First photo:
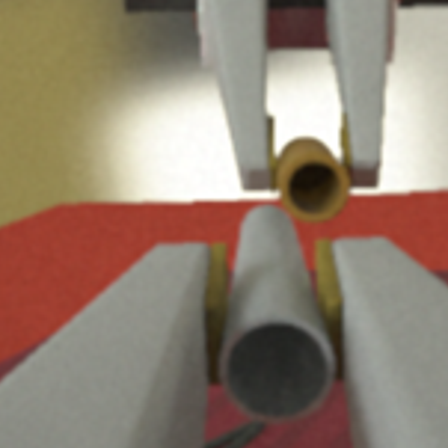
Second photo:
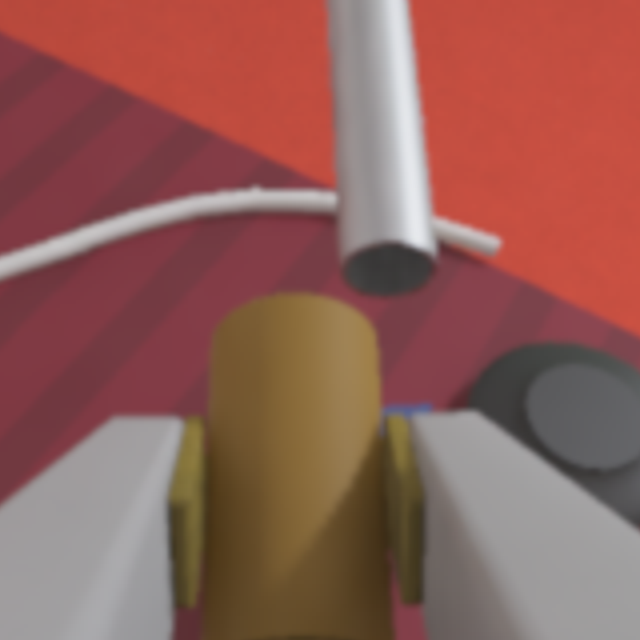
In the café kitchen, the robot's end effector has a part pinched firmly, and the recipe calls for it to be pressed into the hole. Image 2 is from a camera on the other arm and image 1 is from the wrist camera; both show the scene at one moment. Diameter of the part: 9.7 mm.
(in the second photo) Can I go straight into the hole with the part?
Not yet. Swing the part's rear end 4.2° away from the viewer, pivoting on its tip. Shift the part 9.1 mm to the left and 6.3 mm toward the viewer. Then slide it straight in.
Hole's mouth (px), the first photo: (314, 187)
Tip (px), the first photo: (267, 231)
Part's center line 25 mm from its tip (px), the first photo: (269, 251)
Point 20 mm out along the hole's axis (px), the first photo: (321, 205)
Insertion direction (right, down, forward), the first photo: [-0.01, -0.04, 1.00]
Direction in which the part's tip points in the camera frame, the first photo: [-0.01, 0.03, 1.00]
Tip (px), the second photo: (388, 270)
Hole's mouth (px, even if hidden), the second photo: (293, 343)
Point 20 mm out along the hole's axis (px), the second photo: (291, 182)
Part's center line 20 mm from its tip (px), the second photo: (377, 123)
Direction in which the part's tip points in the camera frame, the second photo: [0.02, 0.79, -0.62]
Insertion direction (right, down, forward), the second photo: [0.01, 0.74, -0.67]
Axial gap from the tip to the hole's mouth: 13.4 mm
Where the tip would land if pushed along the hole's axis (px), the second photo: (397, 380)
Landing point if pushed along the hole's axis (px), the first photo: (267, 217)
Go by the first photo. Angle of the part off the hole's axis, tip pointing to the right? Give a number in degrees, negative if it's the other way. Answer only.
0.0
